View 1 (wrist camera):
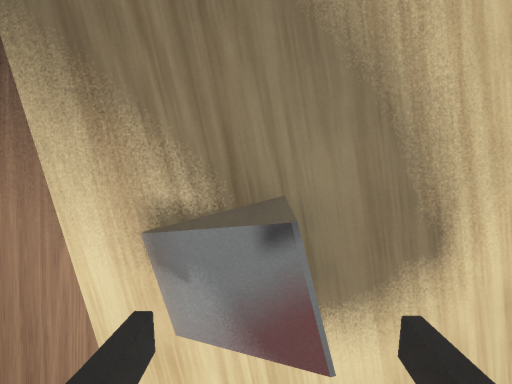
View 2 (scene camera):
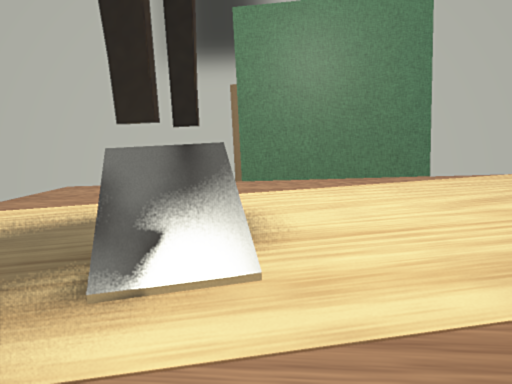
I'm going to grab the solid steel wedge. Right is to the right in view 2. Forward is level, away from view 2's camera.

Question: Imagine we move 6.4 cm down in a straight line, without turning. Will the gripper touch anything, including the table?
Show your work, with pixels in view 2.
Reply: Path of the gripper's tip: [167, 125] to [178, 260]
Height above the table: 5.6 cm to -0.8 cm
After 3.8 cm, a finger hits the solid steel wedge at [133, 228].
Answer: Yes
